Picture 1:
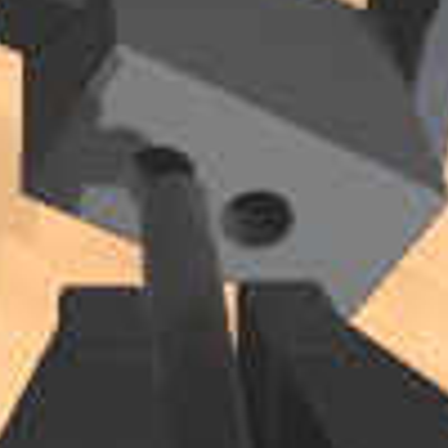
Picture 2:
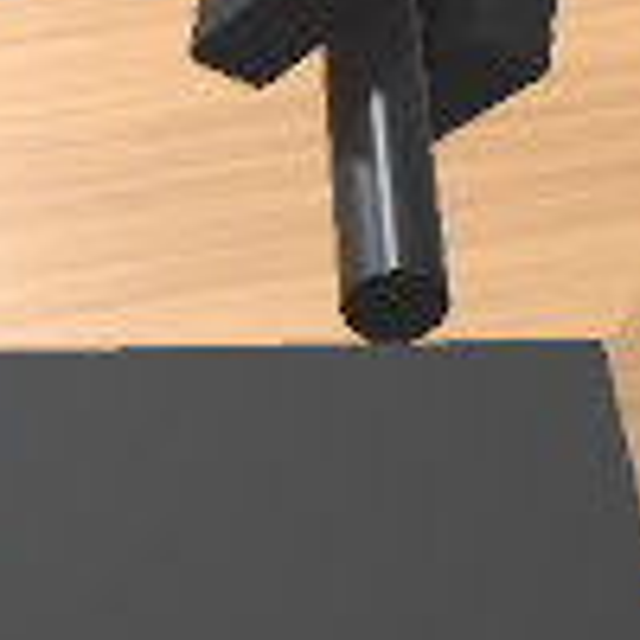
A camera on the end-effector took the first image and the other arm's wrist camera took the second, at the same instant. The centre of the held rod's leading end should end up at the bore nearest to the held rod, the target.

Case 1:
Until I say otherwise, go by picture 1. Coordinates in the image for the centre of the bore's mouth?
(157, 178)
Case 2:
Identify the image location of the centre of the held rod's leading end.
(174, 205)
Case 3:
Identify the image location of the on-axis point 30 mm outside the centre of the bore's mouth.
(177, 347)
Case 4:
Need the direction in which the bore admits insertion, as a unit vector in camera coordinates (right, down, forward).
[0.00, -0.59, 0.81]
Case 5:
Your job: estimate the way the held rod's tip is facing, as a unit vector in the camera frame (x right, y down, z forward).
[0.02, -0.56, 0.83]
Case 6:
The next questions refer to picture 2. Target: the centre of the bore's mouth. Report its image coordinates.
(393, 449)
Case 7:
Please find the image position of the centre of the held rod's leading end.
(395, 307)
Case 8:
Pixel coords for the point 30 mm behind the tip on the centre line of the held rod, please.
(370, 41)
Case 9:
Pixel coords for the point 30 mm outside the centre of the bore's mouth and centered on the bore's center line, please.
(355, 169)
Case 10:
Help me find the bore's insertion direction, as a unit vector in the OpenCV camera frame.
[0.03, 0.79, -0.62]
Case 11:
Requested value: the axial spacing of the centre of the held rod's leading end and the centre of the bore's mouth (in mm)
10.6 mm
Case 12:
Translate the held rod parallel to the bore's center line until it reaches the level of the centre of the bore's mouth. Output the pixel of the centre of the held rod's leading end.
(411, 415)
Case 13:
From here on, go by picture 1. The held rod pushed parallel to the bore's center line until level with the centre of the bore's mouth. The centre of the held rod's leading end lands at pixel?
(167, 151)
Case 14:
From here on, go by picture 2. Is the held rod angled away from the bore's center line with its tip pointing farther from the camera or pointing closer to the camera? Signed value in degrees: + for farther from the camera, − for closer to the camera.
1
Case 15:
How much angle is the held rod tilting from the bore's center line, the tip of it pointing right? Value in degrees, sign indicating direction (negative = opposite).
-2
